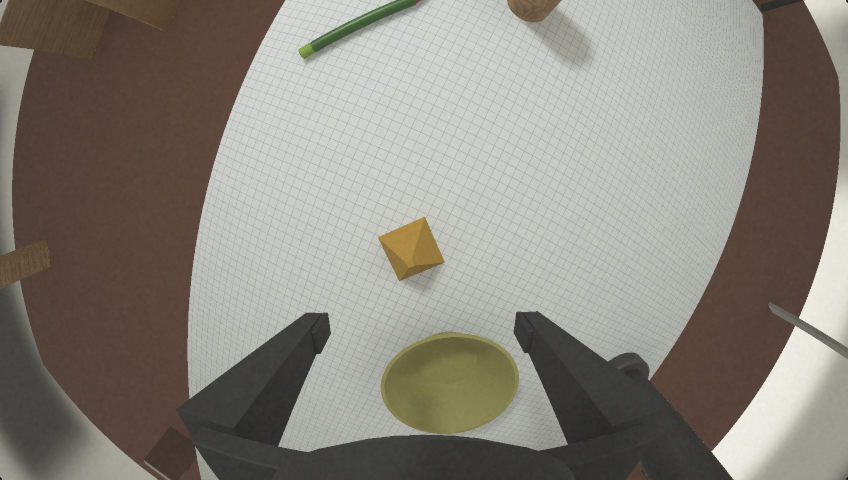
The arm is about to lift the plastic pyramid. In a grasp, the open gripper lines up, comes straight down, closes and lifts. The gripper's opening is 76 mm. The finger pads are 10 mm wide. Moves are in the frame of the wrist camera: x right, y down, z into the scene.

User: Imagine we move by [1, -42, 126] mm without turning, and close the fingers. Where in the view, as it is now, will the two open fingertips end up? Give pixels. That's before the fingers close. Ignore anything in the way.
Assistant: [378, 230] and [471, 229]

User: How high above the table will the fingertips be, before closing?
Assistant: 14 mm

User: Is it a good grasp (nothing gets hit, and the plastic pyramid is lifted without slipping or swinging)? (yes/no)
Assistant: no

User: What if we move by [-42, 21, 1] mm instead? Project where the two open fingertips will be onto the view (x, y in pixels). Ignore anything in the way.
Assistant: [252, 357] and [413, 370]

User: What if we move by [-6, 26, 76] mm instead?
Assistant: [357, 329] and [471, 329]
